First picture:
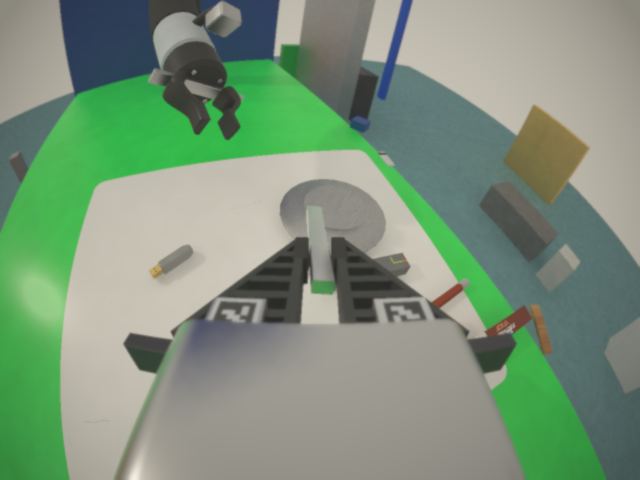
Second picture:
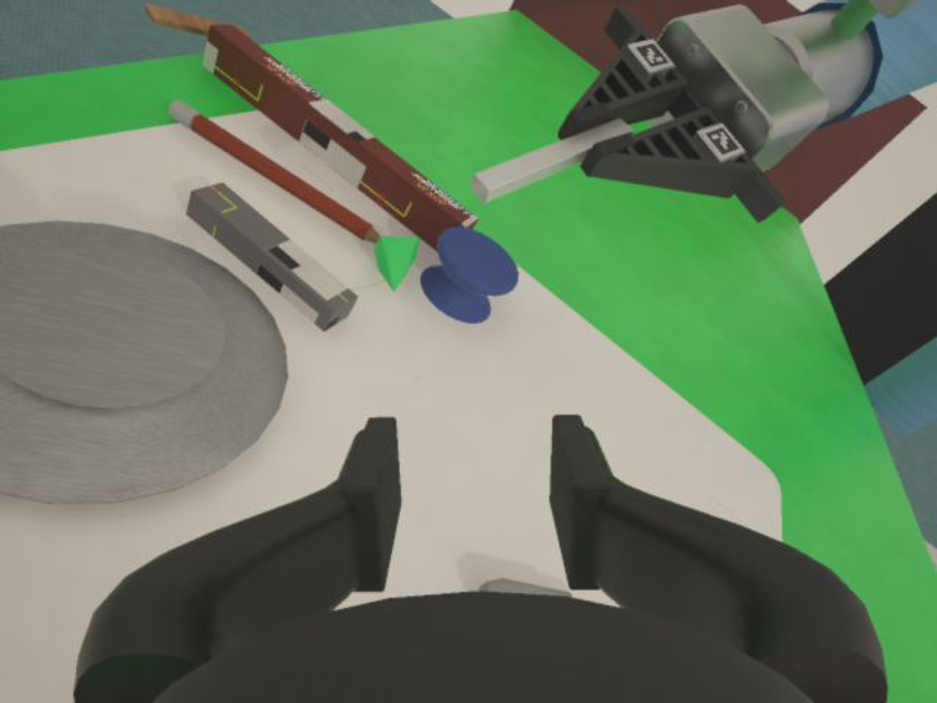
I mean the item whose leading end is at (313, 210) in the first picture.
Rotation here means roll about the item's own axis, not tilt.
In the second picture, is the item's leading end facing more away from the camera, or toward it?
Toward
